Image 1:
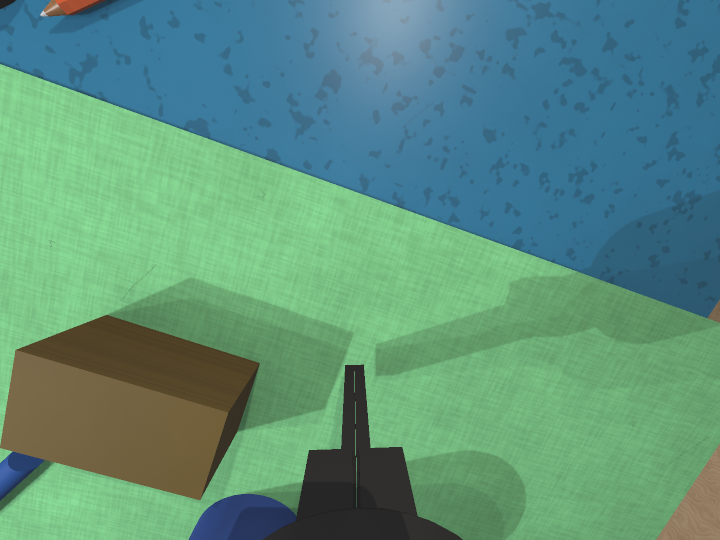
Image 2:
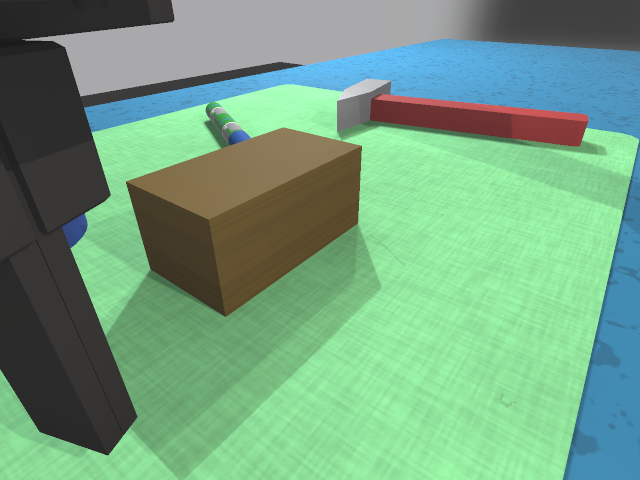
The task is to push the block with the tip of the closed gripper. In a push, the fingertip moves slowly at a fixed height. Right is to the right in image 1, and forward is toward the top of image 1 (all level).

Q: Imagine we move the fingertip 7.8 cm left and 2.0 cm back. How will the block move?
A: It slides, and turns clockwise by about 5° (seen from above).

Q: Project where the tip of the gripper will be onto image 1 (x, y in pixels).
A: (219, 415)

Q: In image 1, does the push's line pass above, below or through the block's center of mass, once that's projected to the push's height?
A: Below it

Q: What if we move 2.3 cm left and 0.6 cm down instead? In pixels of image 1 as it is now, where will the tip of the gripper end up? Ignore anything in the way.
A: (315, 376)
